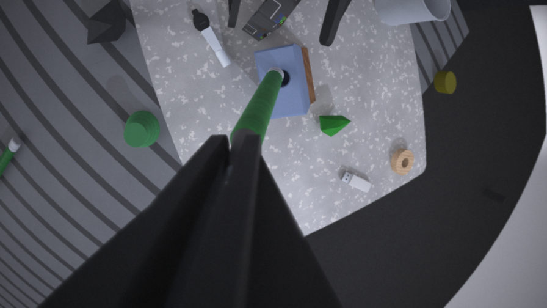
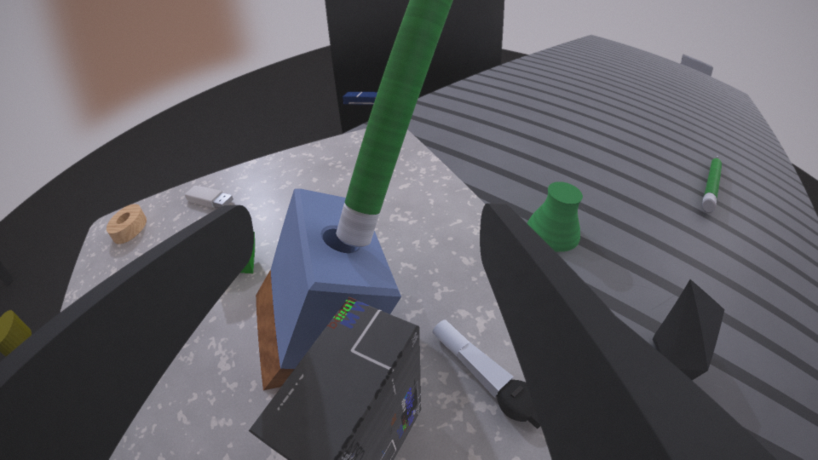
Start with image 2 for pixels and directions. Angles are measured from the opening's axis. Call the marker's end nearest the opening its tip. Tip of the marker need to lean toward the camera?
No

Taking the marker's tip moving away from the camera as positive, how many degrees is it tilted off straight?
-9°

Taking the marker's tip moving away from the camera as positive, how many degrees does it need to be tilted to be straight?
9°

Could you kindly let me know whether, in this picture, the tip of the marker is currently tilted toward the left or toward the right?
The tip is tilted toward the right.

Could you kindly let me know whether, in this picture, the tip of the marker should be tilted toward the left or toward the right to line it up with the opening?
The tip should be tilted toward the left.

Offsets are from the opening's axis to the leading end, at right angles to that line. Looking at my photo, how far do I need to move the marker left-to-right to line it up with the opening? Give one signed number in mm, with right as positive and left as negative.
-4.2 mm

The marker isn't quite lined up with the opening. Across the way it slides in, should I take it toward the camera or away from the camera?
away

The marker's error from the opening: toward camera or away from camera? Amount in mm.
Toward camera, 1.9 mm.

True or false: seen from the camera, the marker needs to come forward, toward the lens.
False
